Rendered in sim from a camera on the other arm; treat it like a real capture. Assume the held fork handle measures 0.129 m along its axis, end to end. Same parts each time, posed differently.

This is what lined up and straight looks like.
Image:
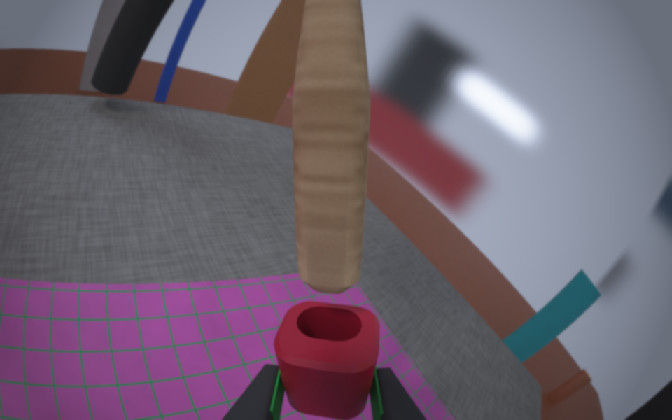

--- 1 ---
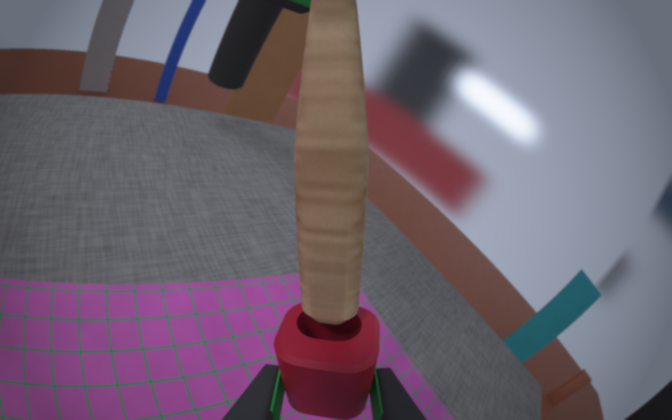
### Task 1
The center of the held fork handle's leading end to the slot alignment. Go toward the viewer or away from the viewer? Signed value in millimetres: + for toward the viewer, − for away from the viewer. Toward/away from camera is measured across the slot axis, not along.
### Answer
-0.1
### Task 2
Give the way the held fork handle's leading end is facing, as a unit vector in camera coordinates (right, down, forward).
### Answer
[-0.02, 0.93, 0.37]

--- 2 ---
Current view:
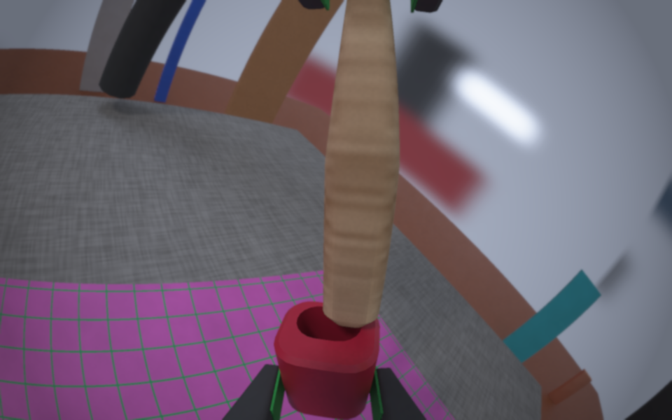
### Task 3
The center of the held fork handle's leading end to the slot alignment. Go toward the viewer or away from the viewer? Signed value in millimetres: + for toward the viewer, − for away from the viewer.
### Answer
-0.3
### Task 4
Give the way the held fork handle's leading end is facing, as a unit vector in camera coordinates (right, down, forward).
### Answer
[-0.03, 0.93, 0.36]

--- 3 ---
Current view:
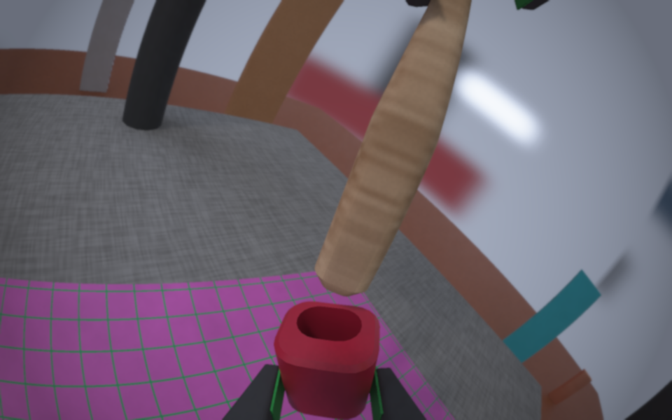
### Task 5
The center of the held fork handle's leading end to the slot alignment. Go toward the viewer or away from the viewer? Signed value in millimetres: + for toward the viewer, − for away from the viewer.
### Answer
+3.6
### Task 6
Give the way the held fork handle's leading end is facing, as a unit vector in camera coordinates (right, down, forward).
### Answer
[-0.33, 0.87, 0.36]

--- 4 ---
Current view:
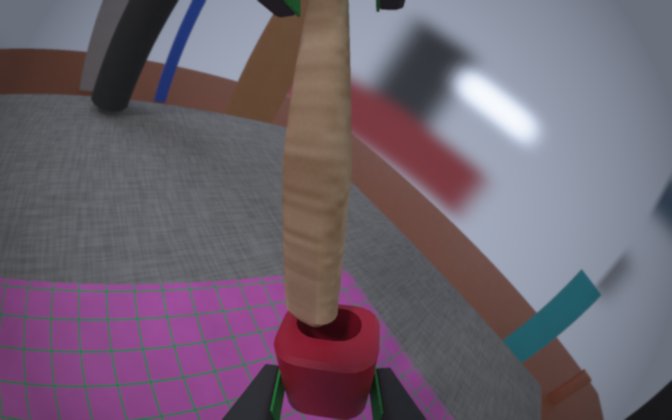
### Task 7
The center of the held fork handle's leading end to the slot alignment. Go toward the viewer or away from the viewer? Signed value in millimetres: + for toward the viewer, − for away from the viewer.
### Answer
+1.5
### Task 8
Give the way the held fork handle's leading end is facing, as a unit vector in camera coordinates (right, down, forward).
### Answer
[-0.07, 0.92, 0.38]

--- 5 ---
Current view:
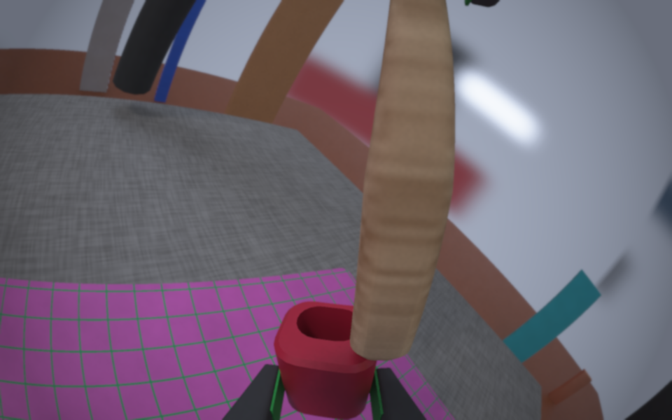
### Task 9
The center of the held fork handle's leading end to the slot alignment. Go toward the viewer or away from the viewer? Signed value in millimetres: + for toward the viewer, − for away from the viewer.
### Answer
-10.0
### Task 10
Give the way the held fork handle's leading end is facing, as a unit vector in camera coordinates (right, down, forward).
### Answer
[-0.03, 0.93, 0.37]

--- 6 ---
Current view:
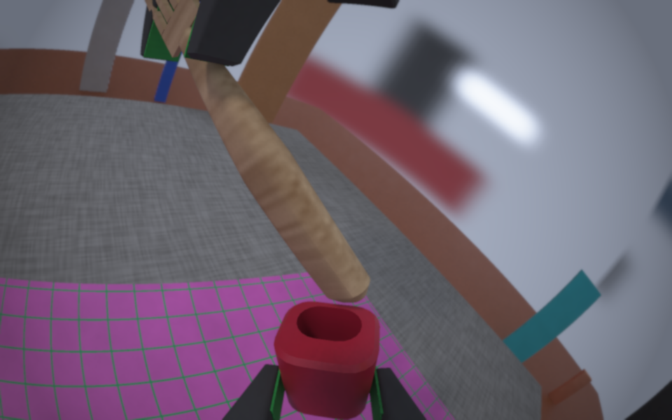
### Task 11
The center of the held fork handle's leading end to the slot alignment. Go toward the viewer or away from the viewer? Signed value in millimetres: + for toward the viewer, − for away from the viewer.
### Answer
+7.2
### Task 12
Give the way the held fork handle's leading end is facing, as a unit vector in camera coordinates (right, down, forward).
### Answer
[0.51, 0.81, 0.28]

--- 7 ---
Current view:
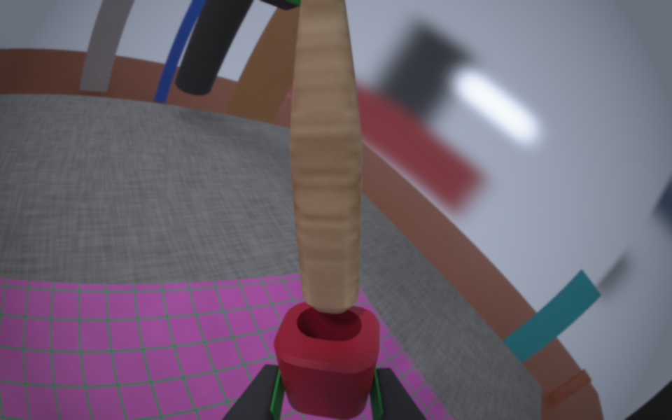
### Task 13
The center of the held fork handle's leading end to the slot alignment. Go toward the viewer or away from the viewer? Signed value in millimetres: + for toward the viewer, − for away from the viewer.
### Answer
+1.9
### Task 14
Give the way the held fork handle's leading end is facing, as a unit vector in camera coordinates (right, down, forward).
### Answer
[0.02, 0.93, 0.37]
